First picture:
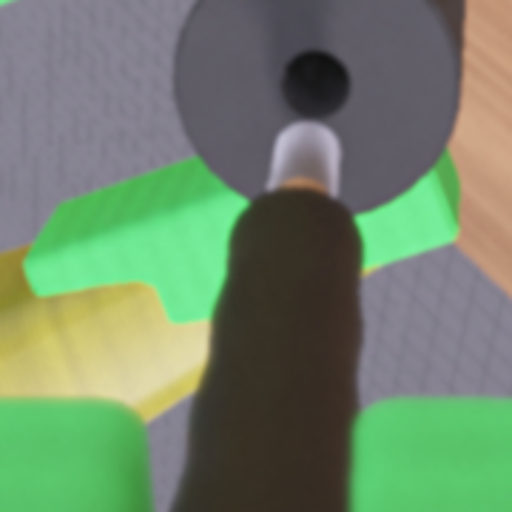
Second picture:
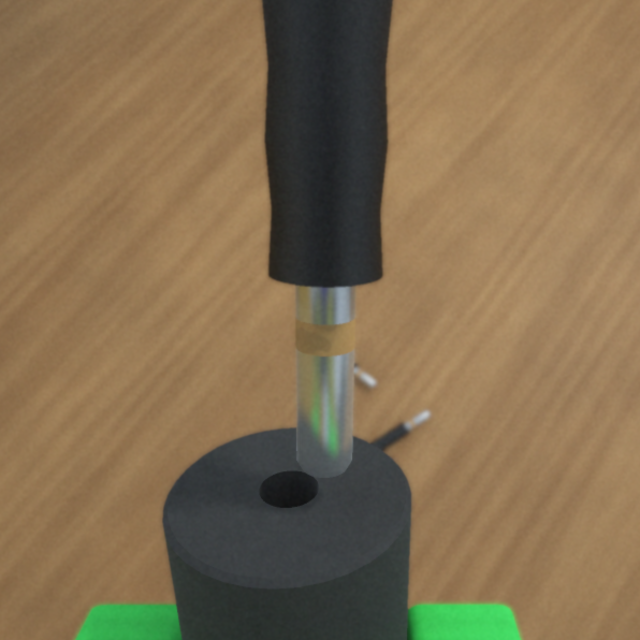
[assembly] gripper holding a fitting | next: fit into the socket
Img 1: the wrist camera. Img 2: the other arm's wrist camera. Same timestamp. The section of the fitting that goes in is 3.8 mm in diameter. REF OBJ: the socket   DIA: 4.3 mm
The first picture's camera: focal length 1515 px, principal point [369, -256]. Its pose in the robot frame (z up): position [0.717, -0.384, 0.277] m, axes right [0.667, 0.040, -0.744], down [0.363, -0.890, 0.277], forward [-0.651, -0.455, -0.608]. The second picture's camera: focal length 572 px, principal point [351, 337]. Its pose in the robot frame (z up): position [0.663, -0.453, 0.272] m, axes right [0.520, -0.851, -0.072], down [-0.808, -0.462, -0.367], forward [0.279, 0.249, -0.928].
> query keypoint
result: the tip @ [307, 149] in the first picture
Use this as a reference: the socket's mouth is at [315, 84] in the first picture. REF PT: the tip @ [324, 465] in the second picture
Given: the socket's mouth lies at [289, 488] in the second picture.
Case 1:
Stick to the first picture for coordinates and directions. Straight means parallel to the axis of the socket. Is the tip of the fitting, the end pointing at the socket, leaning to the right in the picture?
No
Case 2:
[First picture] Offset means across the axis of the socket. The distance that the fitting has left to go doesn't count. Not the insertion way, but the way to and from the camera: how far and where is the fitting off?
2.9 mm too far from the camera
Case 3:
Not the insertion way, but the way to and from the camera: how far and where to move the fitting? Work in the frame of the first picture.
2.9 mm closer to the camera
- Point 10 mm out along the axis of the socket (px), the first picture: [294, 148]
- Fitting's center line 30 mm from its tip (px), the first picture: [272, 449]
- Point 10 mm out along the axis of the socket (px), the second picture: [281, 362]
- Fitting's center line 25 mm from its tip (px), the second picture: [327, 60]
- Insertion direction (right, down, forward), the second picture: [0.01, 0.93, 0.38]
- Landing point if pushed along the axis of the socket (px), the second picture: [325, 499]
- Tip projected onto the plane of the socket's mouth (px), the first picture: [313, 131]
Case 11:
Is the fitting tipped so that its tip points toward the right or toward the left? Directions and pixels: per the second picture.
Its tip points toward the left.
